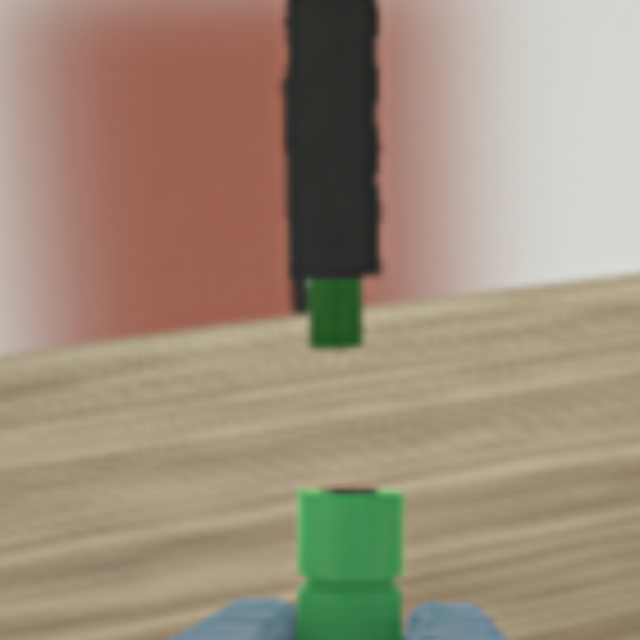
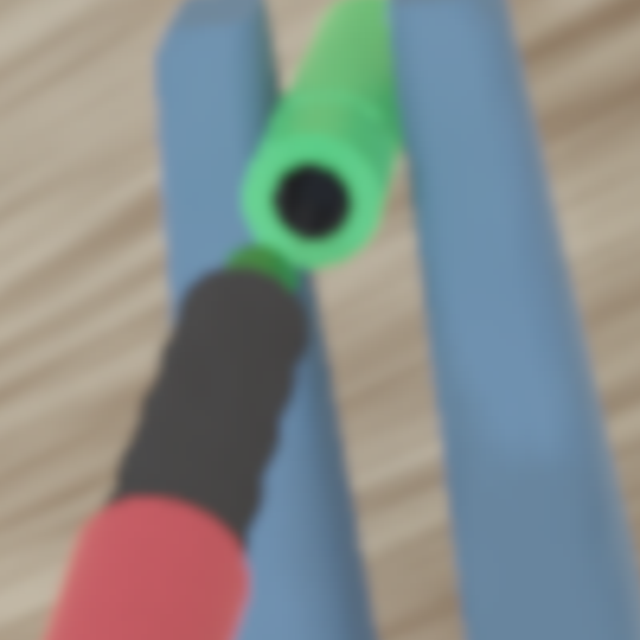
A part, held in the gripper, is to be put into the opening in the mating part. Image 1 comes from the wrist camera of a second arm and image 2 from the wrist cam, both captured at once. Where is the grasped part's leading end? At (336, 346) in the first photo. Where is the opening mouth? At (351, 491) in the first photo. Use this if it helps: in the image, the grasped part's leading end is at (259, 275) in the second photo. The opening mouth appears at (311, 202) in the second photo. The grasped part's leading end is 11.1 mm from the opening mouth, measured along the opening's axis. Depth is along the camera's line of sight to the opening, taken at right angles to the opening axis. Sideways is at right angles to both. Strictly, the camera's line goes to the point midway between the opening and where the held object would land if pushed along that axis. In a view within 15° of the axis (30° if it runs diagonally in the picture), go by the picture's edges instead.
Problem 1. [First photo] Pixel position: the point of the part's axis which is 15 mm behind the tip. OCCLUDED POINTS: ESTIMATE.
(333, 151)

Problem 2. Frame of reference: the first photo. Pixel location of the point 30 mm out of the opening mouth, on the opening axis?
(358, 103)

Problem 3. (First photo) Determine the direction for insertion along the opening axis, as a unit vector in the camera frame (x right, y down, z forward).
[-0.01, 1.00, 0.01]

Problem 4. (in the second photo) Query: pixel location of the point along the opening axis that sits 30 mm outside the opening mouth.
(223, 428)

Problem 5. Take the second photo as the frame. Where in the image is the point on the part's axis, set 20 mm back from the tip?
(190, 482)

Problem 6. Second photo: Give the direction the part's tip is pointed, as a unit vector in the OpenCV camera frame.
[0.17, -0.66, 0.73]

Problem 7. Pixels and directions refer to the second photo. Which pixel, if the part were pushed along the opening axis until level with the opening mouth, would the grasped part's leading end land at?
(289, 202)

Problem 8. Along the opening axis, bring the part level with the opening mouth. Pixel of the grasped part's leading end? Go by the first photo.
(334, 490)

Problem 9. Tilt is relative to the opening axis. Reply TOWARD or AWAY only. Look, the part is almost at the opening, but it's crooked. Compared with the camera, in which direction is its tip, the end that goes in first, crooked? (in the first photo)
AWAY

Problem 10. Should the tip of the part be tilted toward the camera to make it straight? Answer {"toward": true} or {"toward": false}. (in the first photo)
{"toward": true}

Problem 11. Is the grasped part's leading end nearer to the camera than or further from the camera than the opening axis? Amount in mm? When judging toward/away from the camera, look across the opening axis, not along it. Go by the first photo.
0.2 mm further
